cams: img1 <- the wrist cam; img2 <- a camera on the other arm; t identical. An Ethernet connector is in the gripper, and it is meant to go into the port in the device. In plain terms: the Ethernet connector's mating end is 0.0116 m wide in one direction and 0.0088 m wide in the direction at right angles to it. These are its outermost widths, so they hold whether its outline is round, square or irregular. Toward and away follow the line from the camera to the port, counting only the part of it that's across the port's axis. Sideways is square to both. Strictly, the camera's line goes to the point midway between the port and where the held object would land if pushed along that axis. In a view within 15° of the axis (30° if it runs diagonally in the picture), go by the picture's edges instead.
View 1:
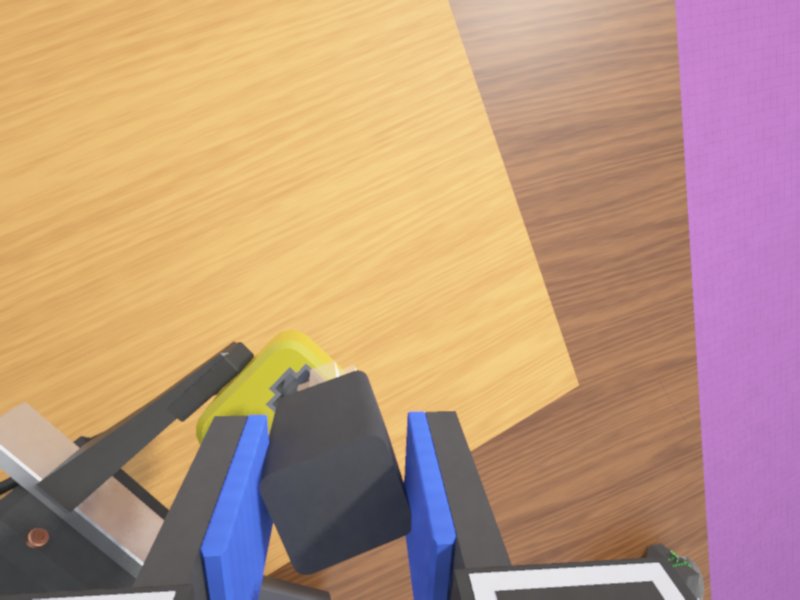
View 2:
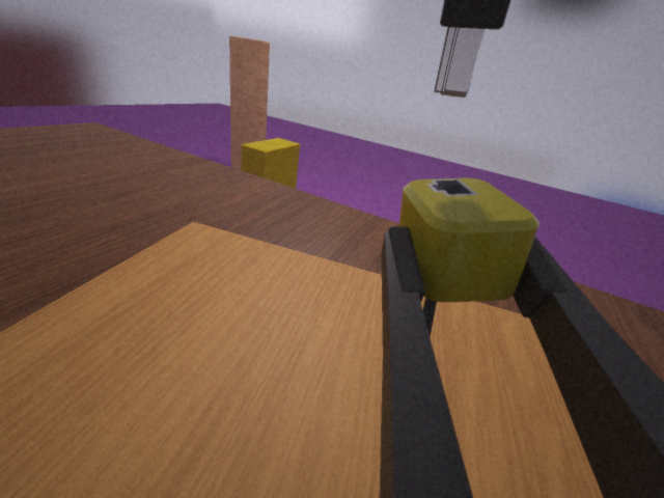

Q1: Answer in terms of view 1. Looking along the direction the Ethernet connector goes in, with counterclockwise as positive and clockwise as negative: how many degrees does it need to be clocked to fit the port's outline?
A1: 26°
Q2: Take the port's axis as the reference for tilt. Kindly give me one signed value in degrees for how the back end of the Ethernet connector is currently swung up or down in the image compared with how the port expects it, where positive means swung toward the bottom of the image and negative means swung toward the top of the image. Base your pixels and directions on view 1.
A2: +6°
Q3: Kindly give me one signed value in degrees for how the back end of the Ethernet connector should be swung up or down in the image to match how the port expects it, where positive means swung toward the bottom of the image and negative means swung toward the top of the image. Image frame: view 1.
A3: -6°
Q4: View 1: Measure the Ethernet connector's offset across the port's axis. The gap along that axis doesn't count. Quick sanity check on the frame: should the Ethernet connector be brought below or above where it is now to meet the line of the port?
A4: Below
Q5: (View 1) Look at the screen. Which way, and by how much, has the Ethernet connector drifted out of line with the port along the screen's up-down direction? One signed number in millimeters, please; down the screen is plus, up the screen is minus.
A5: -7.2 mm
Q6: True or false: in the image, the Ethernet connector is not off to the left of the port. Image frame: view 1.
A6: True
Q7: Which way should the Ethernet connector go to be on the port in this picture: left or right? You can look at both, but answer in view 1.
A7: left
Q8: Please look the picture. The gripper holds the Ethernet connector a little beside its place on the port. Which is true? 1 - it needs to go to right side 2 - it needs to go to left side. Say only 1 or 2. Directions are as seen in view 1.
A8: 2
